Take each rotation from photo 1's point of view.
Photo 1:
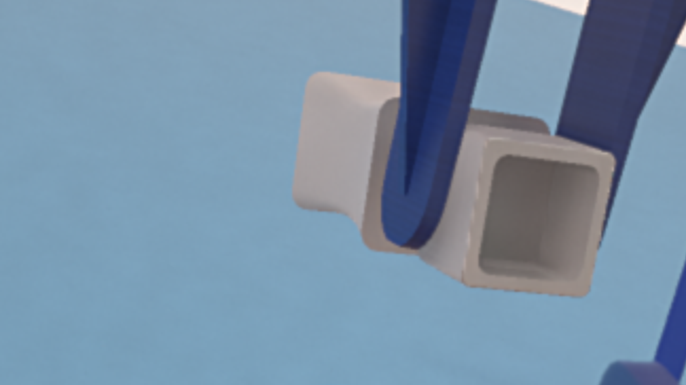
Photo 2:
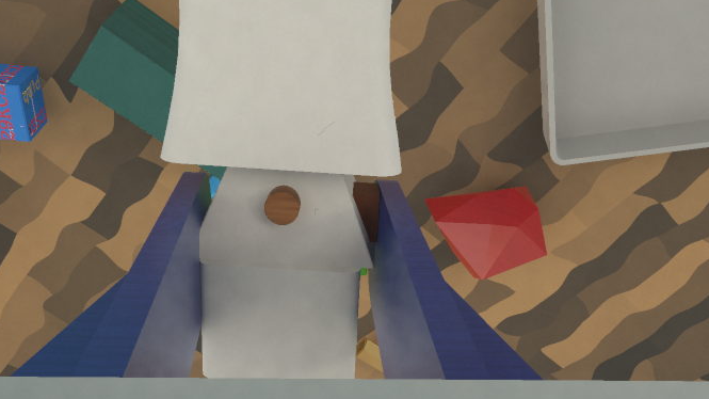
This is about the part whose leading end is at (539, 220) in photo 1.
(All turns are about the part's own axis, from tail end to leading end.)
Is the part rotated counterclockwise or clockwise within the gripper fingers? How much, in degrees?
5.0 deg counterclockwise
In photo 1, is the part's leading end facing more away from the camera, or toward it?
toward
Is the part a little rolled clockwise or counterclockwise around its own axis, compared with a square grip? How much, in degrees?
5.0 deg counterclockwise
